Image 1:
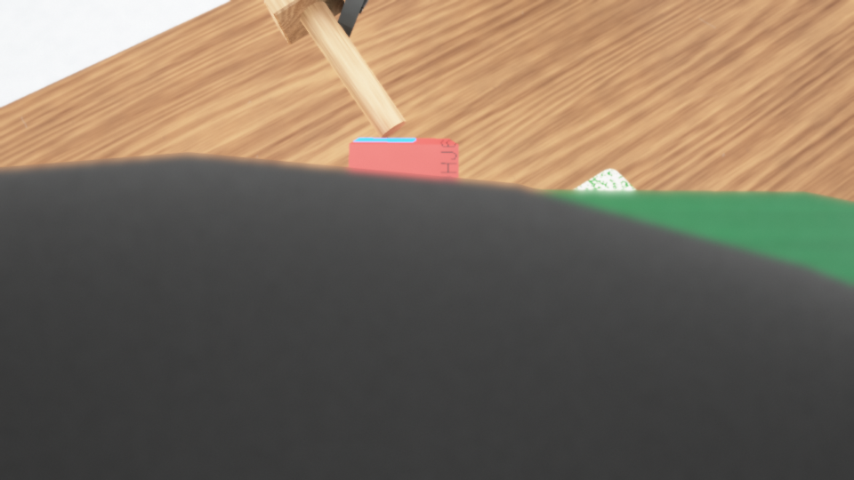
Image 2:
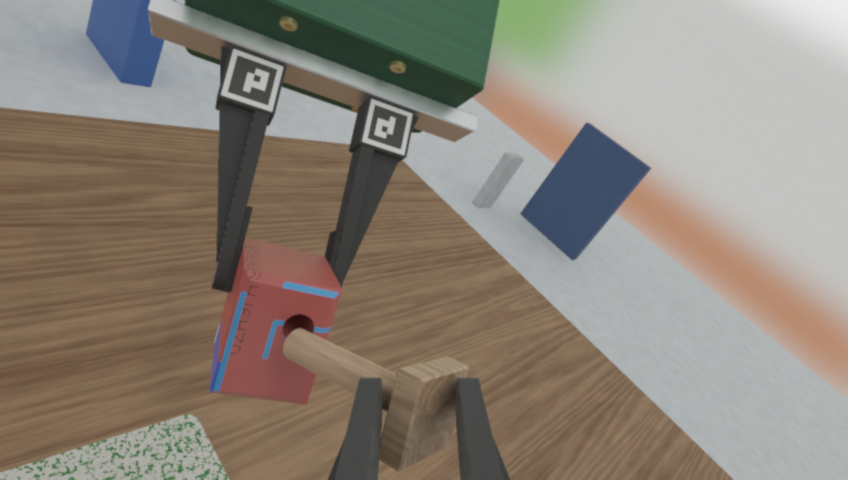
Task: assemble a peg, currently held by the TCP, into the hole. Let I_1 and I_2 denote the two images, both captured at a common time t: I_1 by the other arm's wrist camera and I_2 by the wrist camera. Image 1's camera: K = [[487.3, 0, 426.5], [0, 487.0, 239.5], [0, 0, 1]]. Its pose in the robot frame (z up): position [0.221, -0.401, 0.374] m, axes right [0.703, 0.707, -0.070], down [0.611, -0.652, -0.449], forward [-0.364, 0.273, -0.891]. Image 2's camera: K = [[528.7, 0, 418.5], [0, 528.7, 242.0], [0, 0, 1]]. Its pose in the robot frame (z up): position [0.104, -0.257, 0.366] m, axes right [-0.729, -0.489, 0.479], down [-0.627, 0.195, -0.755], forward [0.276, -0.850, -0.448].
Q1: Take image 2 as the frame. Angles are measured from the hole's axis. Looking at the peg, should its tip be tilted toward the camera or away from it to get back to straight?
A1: away
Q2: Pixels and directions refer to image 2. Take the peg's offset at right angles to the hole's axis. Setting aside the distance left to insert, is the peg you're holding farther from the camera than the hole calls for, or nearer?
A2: Farther
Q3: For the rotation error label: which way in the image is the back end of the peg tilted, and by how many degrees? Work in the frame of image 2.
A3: Right, 34°
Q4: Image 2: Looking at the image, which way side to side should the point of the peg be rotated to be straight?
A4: Right
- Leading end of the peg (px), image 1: [393, 130]
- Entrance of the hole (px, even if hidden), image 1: [389, 149]
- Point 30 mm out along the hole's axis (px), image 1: [391, 41]
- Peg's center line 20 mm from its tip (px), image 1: [351, 68]
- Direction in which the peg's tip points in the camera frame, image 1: [0.56, 0.82, 0.05]
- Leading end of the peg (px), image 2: [295, 343]
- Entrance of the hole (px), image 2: [298, 328]
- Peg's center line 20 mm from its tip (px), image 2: [353, 373]
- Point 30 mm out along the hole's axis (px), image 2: [312, 385]
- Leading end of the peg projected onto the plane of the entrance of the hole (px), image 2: [293, 334]
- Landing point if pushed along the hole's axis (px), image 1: [393, 151]
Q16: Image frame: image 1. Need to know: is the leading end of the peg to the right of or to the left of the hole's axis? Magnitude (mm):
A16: 1 mm right
